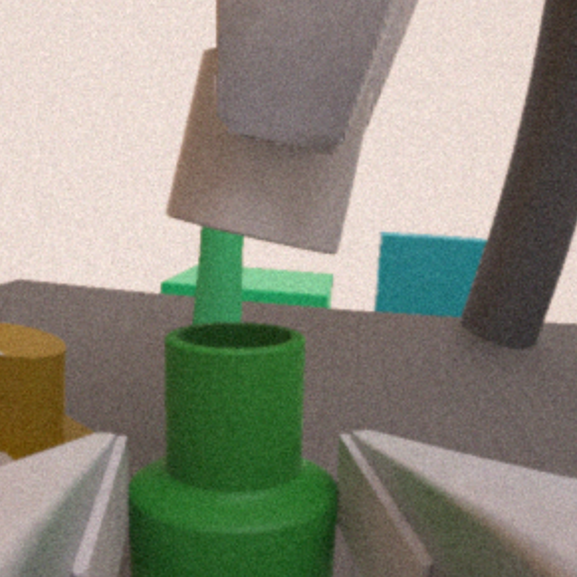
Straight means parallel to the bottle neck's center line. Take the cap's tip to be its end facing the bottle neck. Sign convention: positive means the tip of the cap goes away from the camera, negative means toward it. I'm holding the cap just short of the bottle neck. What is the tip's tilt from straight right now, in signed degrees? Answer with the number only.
-2
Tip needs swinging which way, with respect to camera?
Away from the camera.
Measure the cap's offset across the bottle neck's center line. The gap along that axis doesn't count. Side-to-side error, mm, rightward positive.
2 mm
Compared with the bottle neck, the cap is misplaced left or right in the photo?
Right
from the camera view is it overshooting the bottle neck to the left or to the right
to the right
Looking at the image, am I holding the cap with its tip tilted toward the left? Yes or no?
Yes
